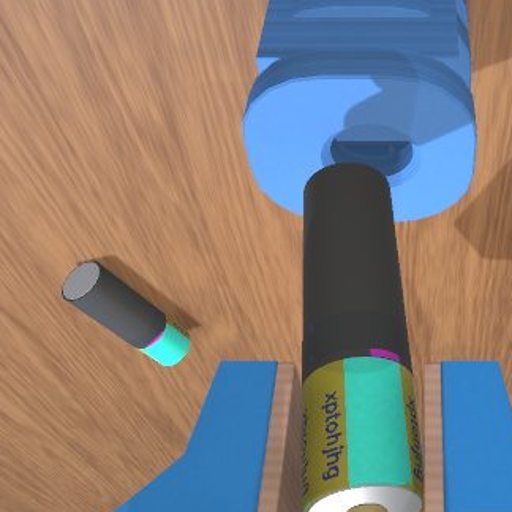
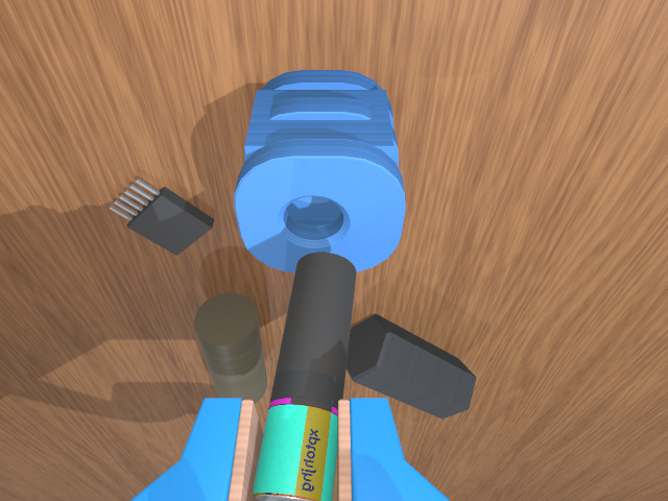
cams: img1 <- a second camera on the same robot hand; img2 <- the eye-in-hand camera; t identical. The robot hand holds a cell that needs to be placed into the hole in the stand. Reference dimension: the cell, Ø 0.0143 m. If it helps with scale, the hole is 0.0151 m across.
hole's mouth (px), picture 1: (371, 158)
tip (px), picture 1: (347, 192)
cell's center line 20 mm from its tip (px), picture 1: (352, 291)
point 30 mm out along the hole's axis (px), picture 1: (362, 309)
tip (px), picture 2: (326, 268)
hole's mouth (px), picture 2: (313, 223)
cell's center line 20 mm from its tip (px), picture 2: (314, 346)
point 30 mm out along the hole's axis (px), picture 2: (309, 327)
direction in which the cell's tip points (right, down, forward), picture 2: [0.12, -0.81, 0.57]
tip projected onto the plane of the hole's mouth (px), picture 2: (327, 235)
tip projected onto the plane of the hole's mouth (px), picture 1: (351, 142)

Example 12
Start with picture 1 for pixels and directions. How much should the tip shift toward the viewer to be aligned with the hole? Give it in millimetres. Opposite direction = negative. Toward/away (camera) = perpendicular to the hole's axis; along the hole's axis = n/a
-4

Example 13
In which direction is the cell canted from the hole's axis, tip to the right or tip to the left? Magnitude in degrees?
left, 6°

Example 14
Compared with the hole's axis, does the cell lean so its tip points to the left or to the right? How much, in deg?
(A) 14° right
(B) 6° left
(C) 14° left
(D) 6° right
B

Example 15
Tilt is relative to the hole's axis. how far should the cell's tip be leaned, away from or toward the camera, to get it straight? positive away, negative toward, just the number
-7°

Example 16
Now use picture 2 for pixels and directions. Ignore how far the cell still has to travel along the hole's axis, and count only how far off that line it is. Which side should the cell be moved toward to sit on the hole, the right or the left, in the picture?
left
